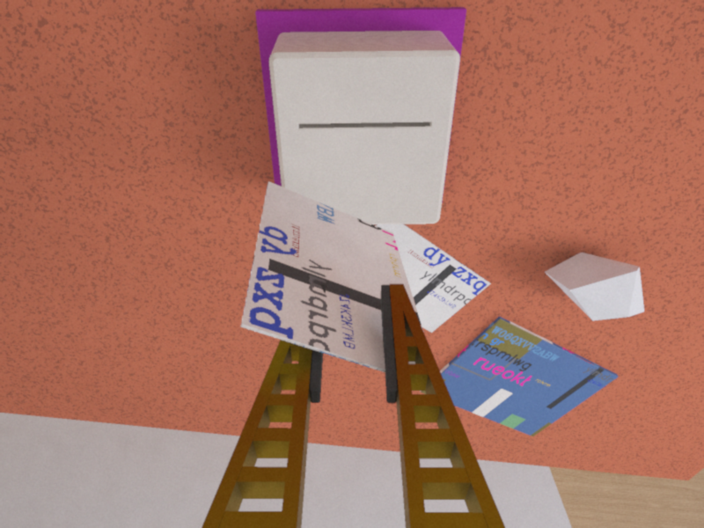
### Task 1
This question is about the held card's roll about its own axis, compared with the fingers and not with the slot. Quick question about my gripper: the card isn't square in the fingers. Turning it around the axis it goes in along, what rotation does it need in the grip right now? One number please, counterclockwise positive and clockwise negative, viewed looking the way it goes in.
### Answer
26°
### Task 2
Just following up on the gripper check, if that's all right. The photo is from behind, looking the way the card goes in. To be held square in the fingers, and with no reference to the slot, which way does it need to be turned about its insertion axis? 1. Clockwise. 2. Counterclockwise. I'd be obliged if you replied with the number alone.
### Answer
2
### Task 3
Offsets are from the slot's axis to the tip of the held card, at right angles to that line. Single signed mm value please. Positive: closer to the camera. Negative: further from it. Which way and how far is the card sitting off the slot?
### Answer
-22
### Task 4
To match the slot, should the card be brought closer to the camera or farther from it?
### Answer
Closer
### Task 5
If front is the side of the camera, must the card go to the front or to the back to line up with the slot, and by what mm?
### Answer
To the front, 22 mm.
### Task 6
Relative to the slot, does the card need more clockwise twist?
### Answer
No.
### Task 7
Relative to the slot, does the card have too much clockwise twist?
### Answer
Yes.
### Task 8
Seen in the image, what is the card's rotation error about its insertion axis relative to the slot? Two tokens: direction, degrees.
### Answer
clockwise 27
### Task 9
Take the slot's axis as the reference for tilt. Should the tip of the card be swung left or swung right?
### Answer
It should be swung right.
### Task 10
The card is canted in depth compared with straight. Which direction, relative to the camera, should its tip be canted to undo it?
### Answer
Toward the camera
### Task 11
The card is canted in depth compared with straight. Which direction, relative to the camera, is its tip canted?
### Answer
Away from the camera
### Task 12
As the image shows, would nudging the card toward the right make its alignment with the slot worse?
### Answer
No
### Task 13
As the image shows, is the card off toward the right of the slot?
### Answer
No
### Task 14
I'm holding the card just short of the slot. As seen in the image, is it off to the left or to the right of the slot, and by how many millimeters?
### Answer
To the left, 15 mm
